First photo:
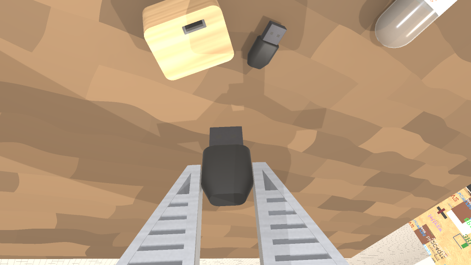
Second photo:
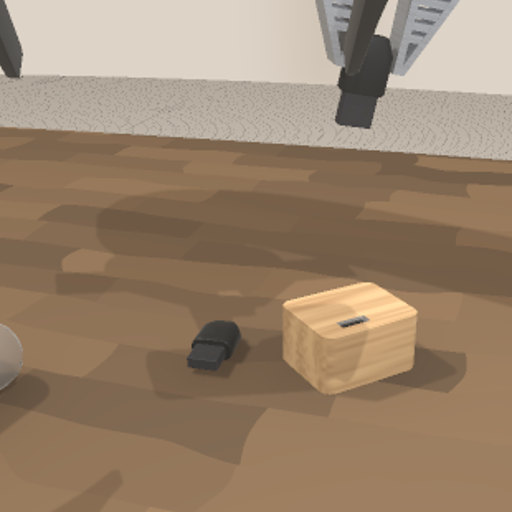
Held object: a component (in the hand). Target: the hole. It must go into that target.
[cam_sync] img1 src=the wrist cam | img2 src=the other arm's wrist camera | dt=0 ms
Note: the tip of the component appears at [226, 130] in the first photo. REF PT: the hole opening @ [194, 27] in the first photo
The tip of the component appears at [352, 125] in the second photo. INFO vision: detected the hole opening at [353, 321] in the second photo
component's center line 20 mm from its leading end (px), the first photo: [227, 170]
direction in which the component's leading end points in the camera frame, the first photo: [-0.04, -0.66, 0.75]
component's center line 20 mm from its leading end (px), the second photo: [365, 69]
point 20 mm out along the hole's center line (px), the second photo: [355, 272]
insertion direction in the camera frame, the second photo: [0.03, 0.96, 0.29]
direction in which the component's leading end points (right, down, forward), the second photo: [-0.19, 0.91, 0.36]
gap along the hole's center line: 73.3 mm
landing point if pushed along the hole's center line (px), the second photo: [347, 318]
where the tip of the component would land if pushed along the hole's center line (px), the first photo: [196, 32]
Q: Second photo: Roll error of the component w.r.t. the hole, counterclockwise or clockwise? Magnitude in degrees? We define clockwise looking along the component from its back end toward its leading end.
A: 13.6° clockwise
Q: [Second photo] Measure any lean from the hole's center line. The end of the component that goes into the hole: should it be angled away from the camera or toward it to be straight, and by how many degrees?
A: Toward the camera, 2.4°
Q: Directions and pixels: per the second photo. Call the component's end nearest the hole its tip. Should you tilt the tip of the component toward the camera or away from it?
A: toward
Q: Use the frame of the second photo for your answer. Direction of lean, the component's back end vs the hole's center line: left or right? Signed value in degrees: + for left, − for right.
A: -12.7
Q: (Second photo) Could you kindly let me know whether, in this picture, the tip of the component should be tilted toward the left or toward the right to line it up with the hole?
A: The tip should be tilted toward the right.
